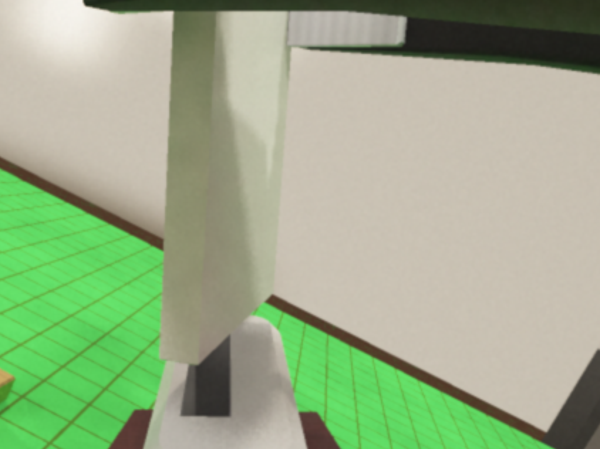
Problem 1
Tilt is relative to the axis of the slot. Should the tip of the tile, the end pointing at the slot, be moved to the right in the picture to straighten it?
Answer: Yes
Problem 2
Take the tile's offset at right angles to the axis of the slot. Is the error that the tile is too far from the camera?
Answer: Yes
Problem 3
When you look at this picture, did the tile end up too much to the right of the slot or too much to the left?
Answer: right
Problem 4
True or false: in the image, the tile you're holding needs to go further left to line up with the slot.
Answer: True
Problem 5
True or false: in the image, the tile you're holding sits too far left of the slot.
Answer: False
